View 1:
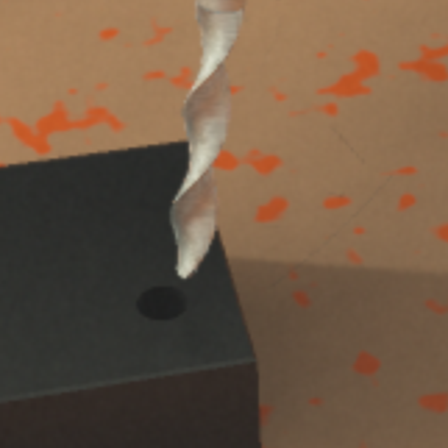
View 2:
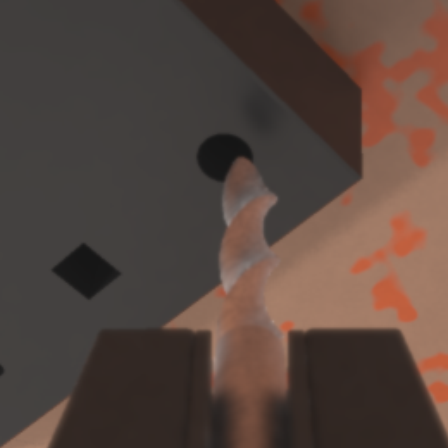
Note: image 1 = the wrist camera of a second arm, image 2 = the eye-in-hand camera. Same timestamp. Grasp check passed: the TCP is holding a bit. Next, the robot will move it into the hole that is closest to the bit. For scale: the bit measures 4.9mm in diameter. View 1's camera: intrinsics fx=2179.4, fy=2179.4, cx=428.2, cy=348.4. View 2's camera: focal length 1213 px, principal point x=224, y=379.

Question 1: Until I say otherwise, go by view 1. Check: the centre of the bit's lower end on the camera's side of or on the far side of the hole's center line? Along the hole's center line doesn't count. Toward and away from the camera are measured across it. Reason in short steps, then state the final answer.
View 1: leading end at x=187, y=265, hole at x=162, y=303
View 2: leading end at x=249, y=180, hole at x=225, y=158
Let g be the gap along the axis, d the offset away from view 1's camera, and s the offset to the right in view 1
s ≈ 3.0 mm
In view 1 it looks 3.8 mm out along the axis: 0.74 g + 0.67 d - 0.01 s = 3.8
In view 2 it looks 1.6 mm out along the axis: 0.53 g - 0.6 d - 0.6 s = 1.6
Solving: g = 5.7 mm, d = -0.6 mm
Answer: camera's side
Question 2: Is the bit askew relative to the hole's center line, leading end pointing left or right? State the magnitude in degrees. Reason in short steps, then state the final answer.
Leading end at x=187, y=265
30 mm back along its center line: x=218, y=16
If it were straight, that would be at x=172, y=32
The difference has a component of 48.0 px right
At about 10.3 px/mm, that's 48.0 / 10.3 = 4.7 mm
Its rear end leans asin(4.7 / 30) = 9° that way, so its leading end points left
Answer: left, 9°
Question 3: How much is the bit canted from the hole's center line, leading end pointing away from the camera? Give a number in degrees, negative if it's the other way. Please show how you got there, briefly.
Leading end at x=187, y=265
30 mm back along its center line: x=218, y=16
If it were straight, that would be at x=172, y=32
The difference has a component of 18.1 px away from the camera
At about 5.97 px/mm, that's 18.1 / 5.97 = 3.0 mm
Its rear end leans asin(3.0 / 30) = 6° that way, so its leading end points towards the camera
Answer: -6
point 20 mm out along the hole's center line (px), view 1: x=150, y=158
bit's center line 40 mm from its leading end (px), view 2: x=249, y=419
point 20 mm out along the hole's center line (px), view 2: x=206, y=282
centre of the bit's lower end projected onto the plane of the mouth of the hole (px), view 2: x=253, y=147
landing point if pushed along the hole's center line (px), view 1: x=190, y=305
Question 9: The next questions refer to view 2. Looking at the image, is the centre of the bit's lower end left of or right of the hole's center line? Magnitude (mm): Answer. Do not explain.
right, 2.6 mm
